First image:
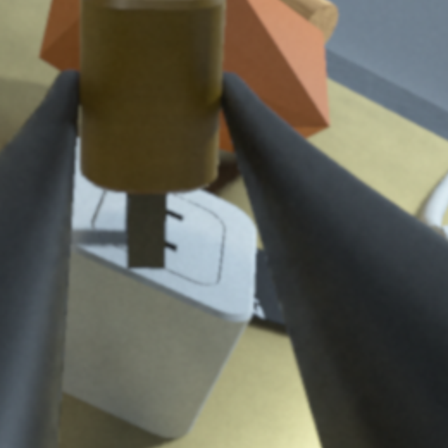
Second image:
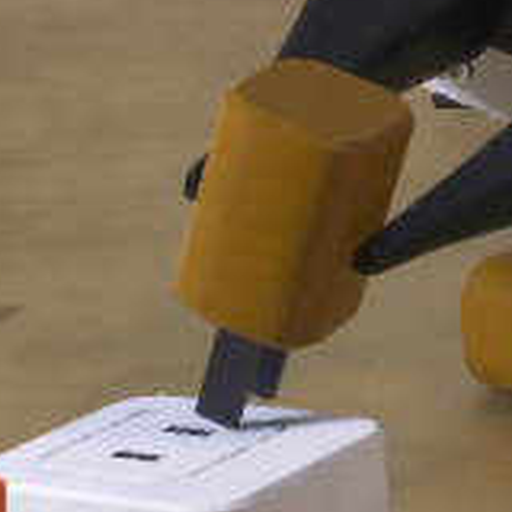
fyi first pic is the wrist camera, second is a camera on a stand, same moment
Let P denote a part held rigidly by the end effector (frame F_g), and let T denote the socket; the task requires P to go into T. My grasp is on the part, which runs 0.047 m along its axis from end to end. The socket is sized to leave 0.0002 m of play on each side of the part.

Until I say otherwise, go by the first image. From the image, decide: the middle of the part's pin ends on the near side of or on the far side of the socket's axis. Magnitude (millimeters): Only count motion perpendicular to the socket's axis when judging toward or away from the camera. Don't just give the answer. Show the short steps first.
The first image: lower end at (144, 249), socket at (161, 225)
The second image: lower end at (234, 407), socket at (163, 443)
Let g be the gap along the axis, d the offset away from the first image's camera, and s the offset to the right in the first image
s ≈ -1.0 mm
In the first image it looks -5.1 mm out along the axis: 0.9 g + 0.43 d = -5.1
In the second image it looks 4.3 mm out along the axis: 0.96 g - 0.21 d + 0.18 s = 4.3
Solving: g = 1.4 mm, d = -14.8 mm
Answer: 14.8 mm to the near side
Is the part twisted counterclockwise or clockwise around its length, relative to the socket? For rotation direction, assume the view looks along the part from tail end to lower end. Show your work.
Across its lower end, its midline runs from (125, 249) to (162, 249)
Matched to the socket, that would run from (125, 247) to (162, 251)
So it's rolled about 10° counterclockwise
Answer: counterclockwise
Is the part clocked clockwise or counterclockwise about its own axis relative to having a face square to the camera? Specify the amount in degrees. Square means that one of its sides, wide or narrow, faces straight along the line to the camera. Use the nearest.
3 degrees counterclockwise
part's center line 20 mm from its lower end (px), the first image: (147, 140)
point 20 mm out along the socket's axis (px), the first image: (205, 133)
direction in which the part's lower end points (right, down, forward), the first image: [-0.01, 0.96, 0.29]
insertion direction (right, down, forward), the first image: [-0.36, 0.88, 0.31]
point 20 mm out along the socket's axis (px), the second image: (152, 300)
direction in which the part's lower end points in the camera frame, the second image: [-0.25, 0.85, 0.47]
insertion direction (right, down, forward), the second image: [0.06, 0.95, 0.31]
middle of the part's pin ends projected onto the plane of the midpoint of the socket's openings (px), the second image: (235, 417)
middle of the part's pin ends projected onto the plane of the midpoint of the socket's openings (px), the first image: (140, 256)
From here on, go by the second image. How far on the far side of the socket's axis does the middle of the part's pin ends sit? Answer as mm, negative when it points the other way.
10.7
